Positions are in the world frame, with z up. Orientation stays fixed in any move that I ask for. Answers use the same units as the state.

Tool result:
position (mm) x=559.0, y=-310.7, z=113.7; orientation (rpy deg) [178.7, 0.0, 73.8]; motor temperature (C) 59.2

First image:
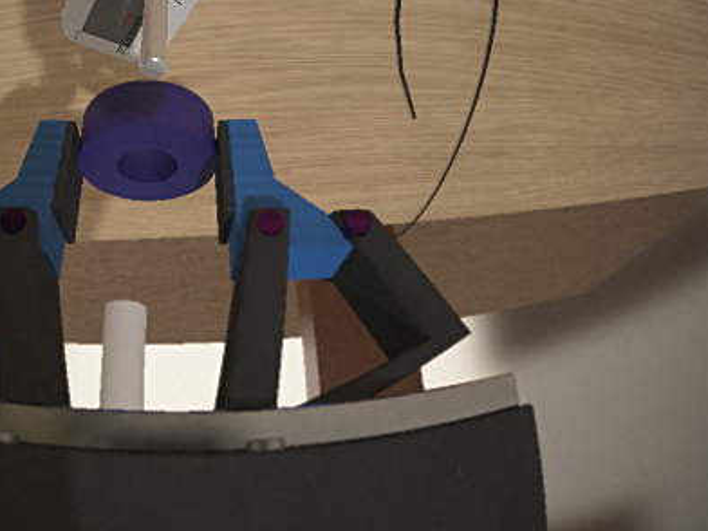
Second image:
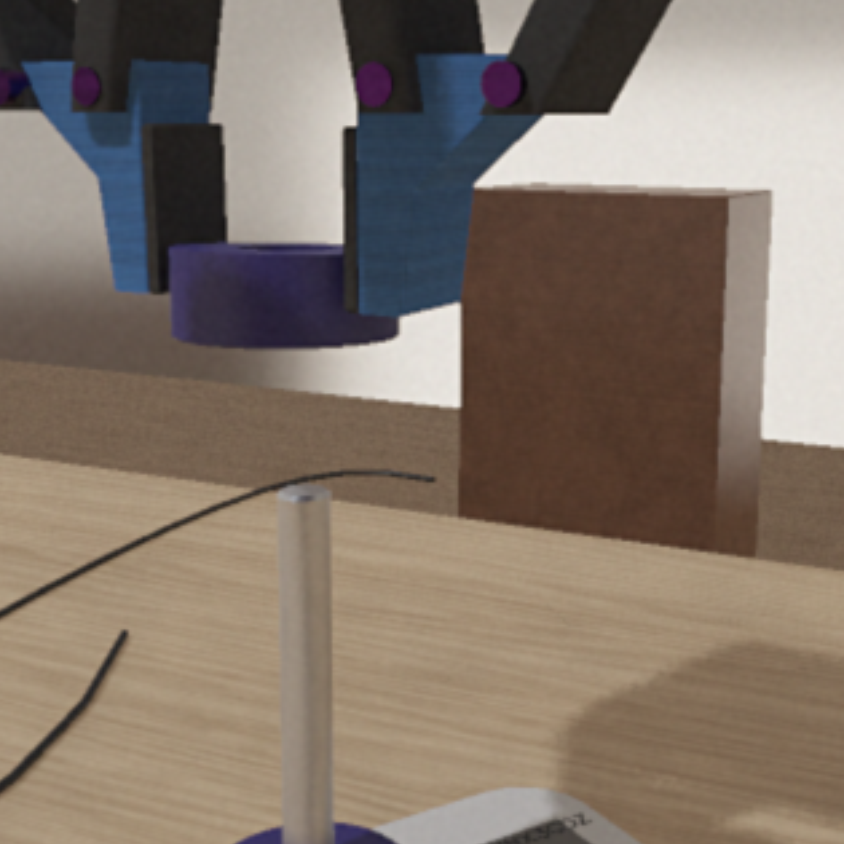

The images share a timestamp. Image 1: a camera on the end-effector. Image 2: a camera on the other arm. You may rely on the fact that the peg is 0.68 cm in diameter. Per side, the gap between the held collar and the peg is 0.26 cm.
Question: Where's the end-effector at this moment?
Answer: x=559.0, y=-310.7, z=113.7

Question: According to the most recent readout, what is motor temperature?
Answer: 59.2 C
